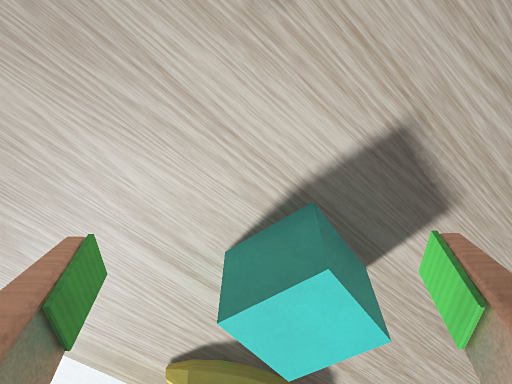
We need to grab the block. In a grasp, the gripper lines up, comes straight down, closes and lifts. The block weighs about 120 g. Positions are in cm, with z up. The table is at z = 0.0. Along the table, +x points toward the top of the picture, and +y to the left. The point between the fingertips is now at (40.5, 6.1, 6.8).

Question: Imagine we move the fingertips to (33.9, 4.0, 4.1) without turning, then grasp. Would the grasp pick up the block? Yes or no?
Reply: Yes

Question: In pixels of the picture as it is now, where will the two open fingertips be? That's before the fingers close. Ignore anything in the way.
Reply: (205, 324) and (409, 323)
